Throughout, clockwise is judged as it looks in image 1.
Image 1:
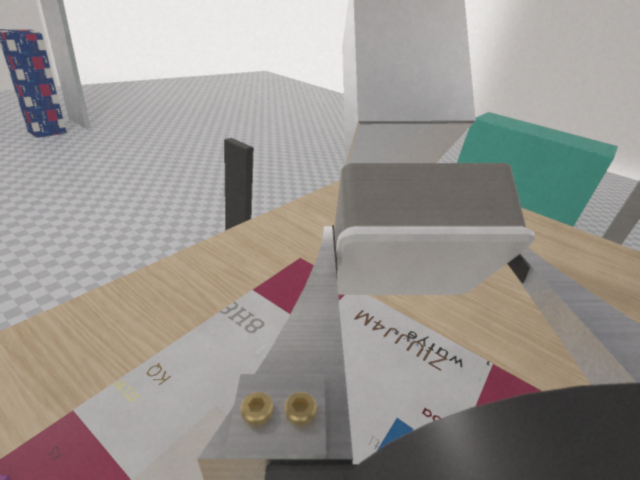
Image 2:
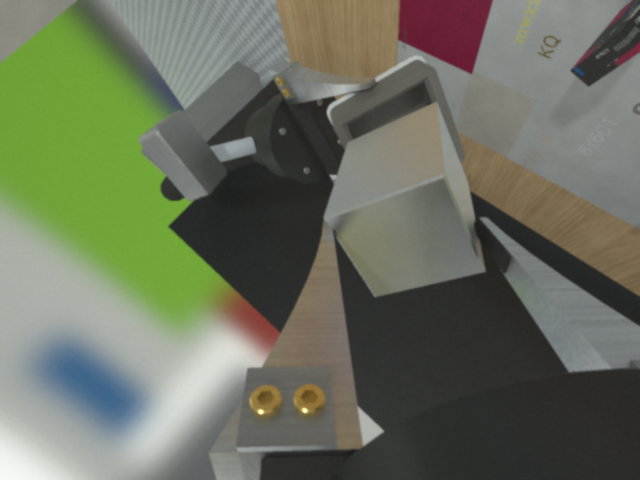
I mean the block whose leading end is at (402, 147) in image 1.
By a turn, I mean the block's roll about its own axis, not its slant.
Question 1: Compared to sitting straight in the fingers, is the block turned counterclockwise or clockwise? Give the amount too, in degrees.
31 deg clockwise
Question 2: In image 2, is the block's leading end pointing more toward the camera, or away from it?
away
